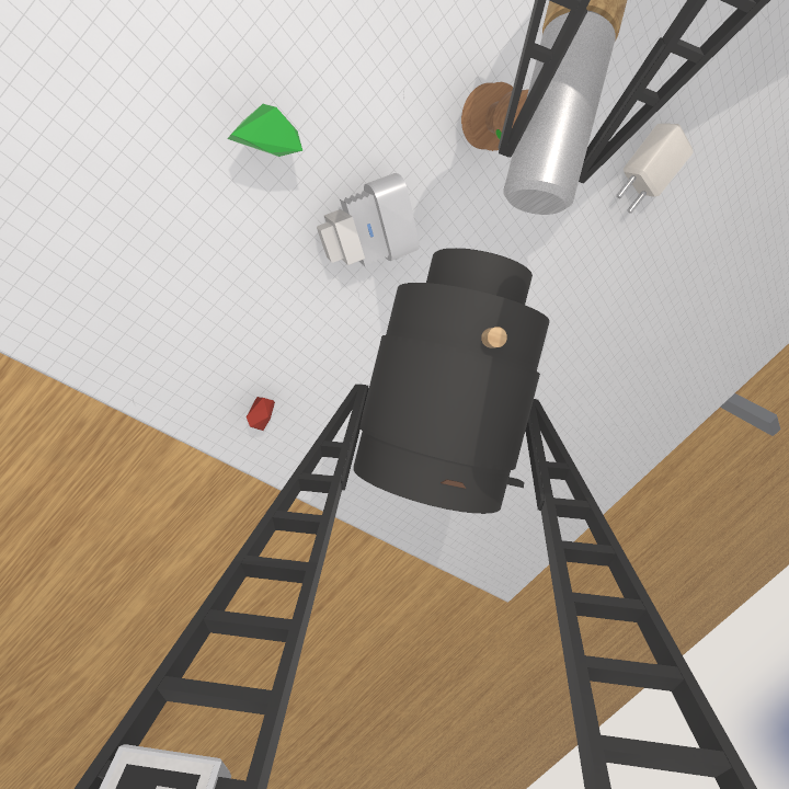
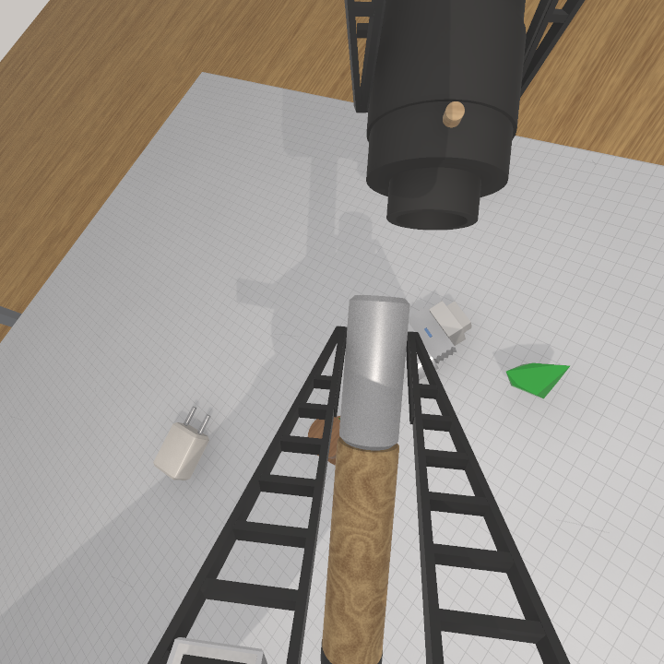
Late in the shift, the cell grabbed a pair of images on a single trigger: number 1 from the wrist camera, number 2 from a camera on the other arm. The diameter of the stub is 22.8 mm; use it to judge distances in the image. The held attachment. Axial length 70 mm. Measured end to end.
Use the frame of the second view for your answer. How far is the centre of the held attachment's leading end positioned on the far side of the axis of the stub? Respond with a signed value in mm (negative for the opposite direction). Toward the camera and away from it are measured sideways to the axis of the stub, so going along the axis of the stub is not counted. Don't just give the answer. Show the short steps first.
The second view: leading end at (430, 220), stub at (379, 296)
The first view: leading end at (481, 265), stub at (536, 202)
Let g be the gap along the axis, d the offset away from the second view's camera, and s the offset to the right in the second view
s ≈ 16.0 mm
In the second view it looks 27.6 mm out along the axis: 1.0 g - 0.04 d = 27.6
In the first view it looks -11.2 mm across the axis (right is positive): -0.44 d - 0.9 s = -11.2
Solving: g = 27.3 mm, d = -7.3 mm
Final answer: -7.3
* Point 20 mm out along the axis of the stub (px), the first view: (520, 262)
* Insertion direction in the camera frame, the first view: [0.24, -0.97, -0.04]
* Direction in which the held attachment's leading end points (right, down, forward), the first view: [0.24, -0.97, -0.04]
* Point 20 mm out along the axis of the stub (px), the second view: (384, 243)
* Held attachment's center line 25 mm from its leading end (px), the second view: (437, 147)
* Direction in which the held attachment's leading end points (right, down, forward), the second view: [-0.07, 1.00, 0.06]
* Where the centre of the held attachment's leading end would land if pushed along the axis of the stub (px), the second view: (424, 299)
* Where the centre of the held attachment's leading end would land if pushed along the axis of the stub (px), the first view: (504, 178)
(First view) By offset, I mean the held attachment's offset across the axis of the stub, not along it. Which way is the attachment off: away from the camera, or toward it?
toward
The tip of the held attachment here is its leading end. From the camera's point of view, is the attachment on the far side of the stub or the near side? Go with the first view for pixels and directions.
The near side
